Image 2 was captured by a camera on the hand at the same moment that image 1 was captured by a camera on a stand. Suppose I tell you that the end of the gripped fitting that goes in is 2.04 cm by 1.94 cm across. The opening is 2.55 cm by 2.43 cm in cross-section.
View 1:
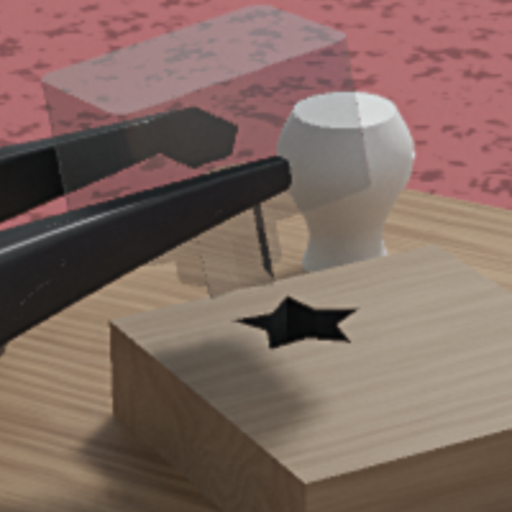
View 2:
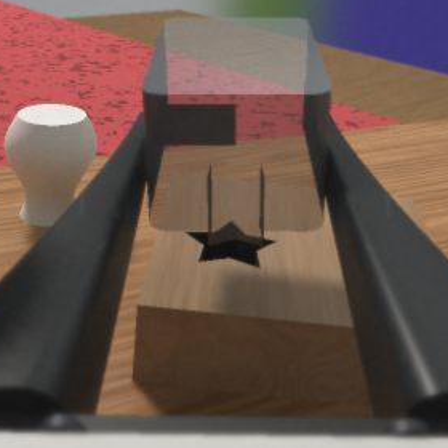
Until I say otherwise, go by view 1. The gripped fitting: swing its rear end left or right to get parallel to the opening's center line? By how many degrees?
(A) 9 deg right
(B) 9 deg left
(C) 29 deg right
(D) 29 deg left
A
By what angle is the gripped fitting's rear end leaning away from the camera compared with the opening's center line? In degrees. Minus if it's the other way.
1
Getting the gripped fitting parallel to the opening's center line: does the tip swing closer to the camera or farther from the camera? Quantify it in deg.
1 deg farther
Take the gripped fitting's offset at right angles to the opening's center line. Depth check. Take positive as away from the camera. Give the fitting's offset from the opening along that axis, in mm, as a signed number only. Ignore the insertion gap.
-7
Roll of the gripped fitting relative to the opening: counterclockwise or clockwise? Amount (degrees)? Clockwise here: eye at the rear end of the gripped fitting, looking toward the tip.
1 deg counterclockwise
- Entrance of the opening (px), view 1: x=299, y=323
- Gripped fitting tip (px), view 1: x=234, y=277
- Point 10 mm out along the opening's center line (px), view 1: x=299, y=275
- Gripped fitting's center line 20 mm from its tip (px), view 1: x=216, y=180
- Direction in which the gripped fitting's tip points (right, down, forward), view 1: [0.17, 0.93, 0.33]
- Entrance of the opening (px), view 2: x=230, y=244
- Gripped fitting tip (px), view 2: x=235, y=225
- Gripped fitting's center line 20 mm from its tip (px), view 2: x=235, y=151
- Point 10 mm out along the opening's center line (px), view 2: x=234, y=209
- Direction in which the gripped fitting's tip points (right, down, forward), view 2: [0.01, 0.93, 0.37]
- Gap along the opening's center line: 13 mm
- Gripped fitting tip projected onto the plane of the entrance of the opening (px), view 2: x=230, y=272
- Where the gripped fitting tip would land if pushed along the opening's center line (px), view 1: x=235, y=339
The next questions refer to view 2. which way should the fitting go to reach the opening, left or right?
left
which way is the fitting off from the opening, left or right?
right
